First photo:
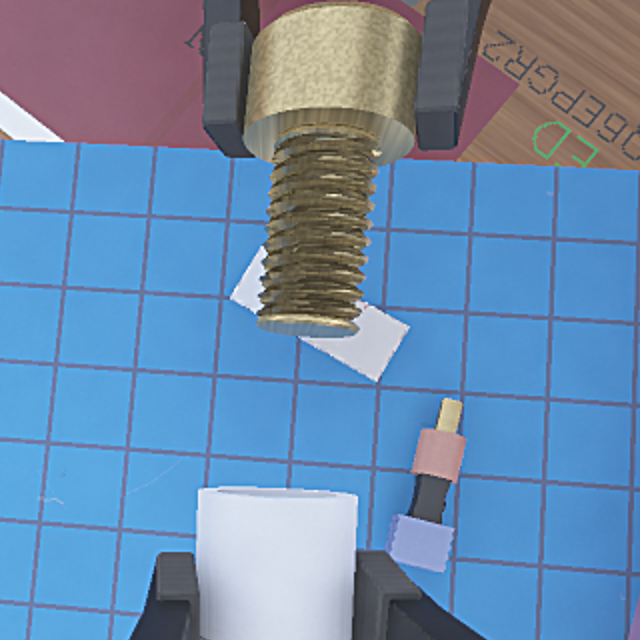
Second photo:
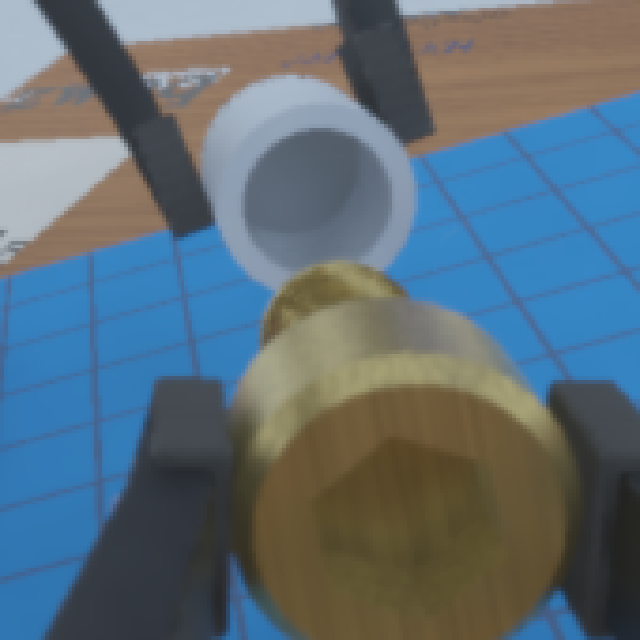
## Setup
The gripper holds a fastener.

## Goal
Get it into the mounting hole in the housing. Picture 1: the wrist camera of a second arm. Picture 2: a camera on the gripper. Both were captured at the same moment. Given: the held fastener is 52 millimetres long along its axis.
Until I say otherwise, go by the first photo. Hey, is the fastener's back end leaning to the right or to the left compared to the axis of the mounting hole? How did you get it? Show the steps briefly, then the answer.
Tip at [306, 330]
50 mm back along its center line: [336, 56]
If it were straight, that would be at [317, 57]
The difference has a component of 18.6 px to the right
At about 5.55 px/mm, that's 18.6 / 5.55 = 3.4 mm
Its back end leans asin(3.4 / 50) = 4° that way, so its tip points to the left
So: right
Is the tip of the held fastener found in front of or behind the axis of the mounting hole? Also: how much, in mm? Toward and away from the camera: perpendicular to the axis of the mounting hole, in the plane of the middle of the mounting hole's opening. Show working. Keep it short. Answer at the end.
The first photo: tip at [306, 330], mounting hole at [276, 492]
The second photo: tip at [338, 334], mounting hole at [317, 202]
Let g be the gap along the axis, d the offset away from the first photo's camera, and s the offset to the right in the first photo
s ≈ 4.3 mm
In the first photo it looks 30.7 mm out along the axis: 1.0 g + 0.07 d = 30.7
In the second photo it looks 14.4 mm out along the axis: 0.28 g + 0.86 d - 0.42 s = 14.4
Solving: g = 30.1 mm, d = 9.1 mm
So: behind, 9.1 mm
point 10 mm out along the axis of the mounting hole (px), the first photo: [278, 437]
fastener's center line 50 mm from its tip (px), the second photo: [405, 518]
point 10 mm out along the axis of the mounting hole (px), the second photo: [330, 219]
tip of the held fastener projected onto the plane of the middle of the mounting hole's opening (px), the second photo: [298, 267]
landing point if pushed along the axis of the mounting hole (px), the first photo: [300, 490]
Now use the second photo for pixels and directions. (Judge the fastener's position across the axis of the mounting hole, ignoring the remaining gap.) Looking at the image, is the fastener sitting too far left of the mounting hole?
Yes
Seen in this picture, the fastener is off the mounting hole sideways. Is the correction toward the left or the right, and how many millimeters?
Toward the right, 2.4 mm
